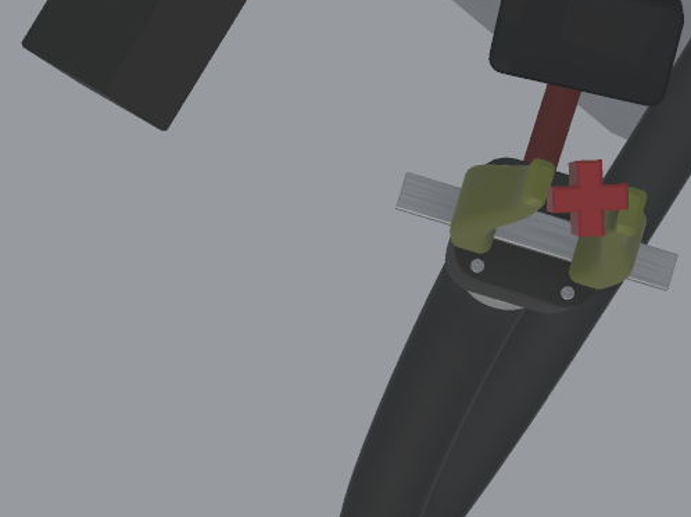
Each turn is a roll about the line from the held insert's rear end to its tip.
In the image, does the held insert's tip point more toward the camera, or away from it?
toward
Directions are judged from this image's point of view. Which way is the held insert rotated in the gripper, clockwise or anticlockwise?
anticlockwise
